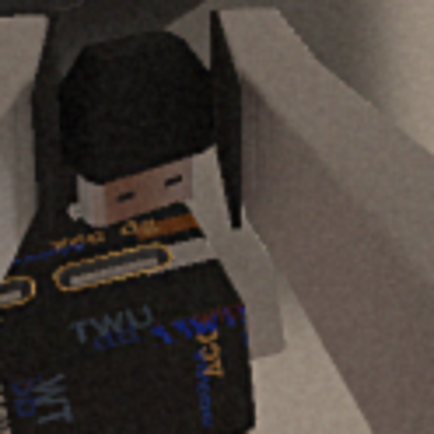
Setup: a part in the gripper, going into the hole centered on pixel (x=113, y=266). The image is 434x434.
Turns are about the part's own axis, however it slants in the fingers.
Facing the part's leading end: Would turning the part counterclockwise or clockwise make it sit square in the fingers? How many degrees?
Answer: 30.5° counterclockwise
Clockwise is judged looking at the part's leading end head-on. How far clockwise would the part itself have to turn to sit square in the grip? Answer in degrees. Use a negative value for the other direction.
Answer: -30.5
